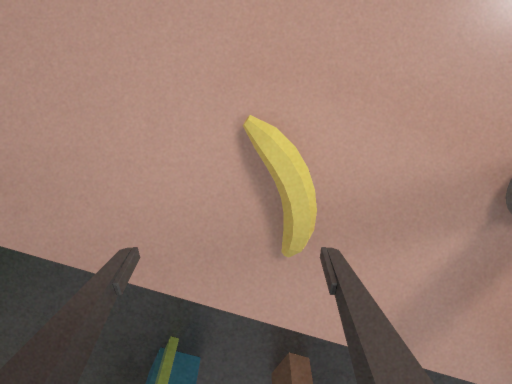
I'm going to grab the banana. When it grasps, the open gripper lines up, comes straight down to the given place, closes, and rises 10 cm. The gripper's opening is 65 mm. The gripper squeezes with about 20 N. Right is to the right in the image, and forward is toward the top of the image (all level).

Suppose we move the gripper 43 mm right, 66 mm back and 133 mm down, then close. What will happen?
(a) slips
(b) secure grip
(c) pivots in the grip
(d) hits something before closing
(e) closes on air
b

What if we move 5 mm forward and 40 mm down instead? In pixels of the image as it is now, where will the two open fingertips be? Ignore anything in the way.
[167, 186] and [305, 186]

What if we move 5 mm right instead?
[154, 251] and [335, 251]
